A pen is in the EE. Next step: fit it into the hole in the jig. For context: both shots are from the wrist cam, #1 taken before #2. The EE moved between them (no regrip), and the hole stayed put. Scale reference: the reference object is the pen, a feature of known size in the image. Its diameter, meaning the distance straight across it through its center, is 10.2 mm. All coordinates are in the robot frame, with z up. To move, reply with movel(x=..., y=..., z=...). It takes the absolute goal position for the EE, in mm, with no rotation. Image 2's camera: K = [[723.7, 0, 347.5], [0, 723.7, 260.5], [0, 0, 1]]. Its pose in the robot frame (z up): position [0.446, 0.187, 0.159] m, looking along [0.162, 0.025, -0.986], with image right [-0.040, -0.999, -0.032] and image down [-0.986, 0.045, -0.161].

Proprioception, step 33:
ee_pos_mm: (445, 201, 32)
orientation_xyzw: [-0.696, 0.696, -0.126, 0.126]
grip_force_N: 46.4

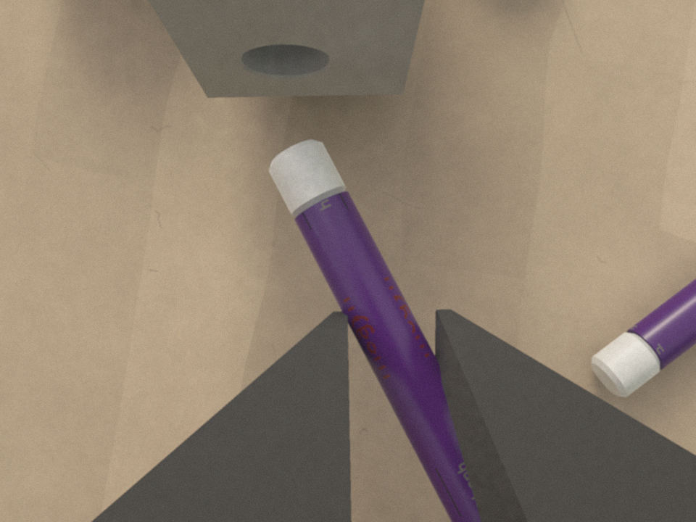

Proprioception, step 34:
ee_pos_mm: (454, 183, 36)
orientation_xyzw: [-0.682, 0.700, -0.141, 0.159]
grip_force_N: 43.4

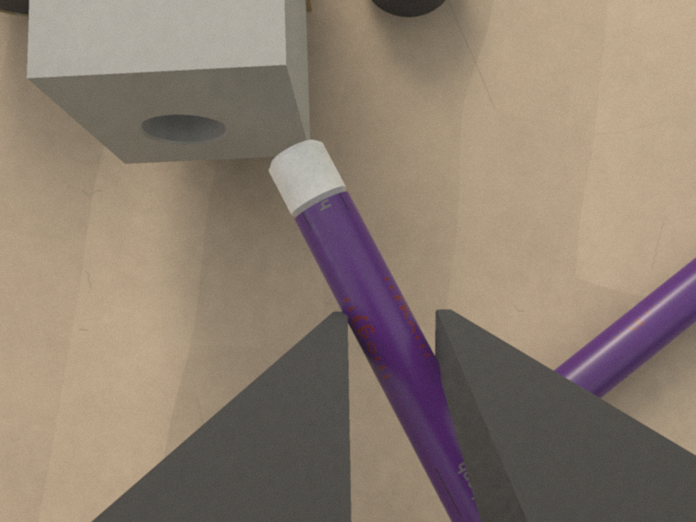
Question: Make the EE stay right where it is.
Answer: movel(x=454, y=183, z=36)

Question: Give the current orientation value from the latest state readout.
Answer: [-0.682, 0.700, -0.141, 0.159]
